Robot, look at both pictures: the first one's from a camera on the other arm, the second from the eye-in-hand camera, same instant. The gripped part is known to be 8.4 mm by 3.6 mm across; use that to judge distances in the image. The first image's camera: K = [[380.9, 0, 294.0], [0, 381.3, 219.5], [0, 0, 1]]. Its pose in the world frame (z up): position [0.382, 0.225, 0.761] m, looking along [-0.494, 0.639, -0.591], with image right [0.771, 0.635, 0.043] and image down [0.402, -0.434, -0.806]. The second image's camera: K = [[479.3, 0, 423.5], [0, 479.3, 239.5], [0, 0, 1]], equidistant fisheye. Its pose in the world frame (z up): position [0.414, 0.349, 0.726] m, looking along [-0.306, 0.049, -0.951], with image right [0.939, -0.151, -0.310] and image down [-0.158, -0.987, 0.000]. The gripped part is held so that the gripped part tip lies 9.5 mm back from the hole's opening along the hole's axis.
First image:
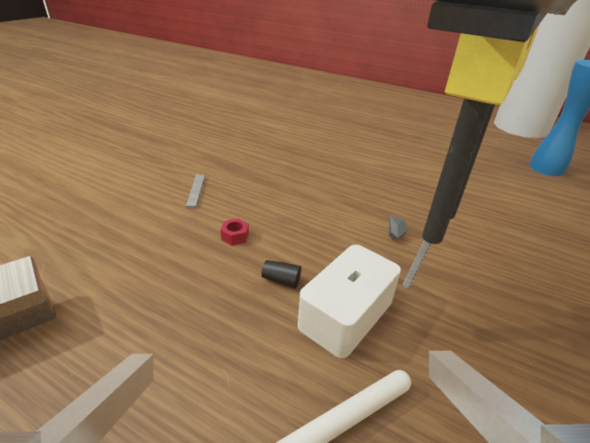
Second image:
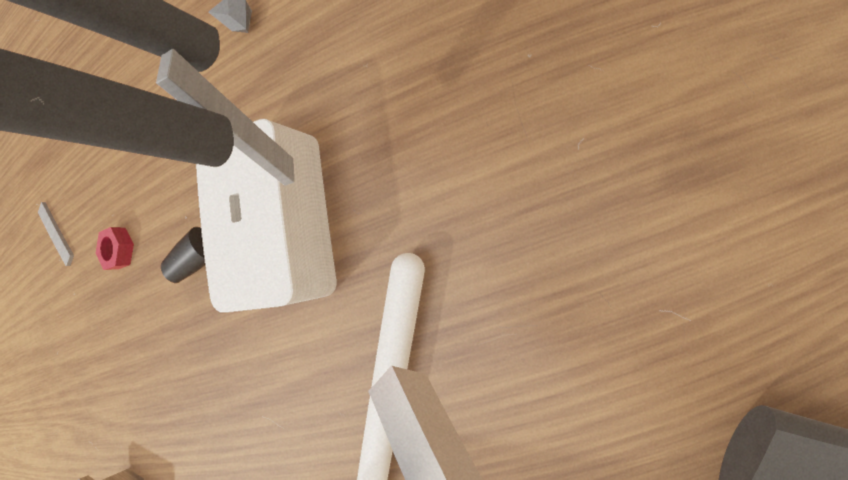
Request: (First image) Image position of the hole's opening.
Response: (354, 276)
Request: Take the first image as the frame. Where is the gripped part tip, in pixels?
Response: (406, 284)
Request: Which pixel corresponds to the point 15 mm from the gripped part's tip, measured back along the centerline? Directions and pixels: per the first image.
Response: (417, 261)
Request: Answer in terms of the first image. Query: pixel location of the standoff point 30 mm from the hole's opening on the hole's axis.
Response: (362, 236)
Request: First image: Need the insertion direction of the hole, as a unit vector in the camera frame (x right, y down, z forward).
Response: [-0.04, 0.81, 0.59]
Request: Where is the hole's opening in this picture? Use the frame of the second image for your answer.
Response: (235, 207)
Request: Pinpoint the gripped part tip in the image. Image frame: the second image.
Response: (289, 171)
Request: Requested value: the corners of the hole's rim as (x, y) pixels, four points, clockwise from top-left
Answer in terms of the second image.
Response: (228, 195), (239, 192), (242, 220), (231, 223)
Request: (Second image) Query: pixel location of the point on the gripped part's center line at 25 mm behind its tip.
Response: (237, 128)
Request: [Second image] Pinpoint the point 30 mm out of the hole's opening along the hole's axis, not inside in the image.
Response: (168, 202)
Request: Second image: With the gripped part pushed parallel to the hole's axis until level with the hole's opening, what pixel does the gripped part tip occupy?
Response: (306, 175)
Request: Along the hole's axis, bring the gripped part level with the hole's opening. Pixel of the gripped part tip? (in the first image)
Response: (402, 297)
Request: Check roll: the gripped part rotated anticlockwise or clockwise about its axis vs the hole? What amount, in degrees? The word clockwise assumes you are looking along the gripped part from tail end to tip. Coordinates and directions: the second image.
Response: 7 degrees anticlockwise
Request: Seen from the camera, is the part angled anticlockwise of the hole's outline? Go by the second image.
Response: Yes
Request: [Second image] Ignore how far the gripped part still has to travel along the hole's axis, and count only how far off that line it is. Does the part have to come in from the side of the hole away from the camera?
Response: No
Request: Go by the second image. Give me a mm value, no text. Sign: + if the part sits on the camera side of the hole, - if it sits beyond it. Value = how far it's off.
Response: 26.4
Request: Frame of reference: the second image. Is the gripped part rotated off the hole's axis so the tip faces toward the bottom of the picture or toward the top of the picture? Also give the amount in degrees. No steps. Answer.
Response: 18 degrees down
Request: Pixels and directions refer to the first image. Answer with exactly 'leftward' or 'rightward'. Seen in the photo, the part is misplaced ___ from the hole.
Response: rightward
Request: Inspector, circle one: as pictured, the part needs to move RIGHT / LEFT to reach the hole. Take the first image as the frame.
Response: Left
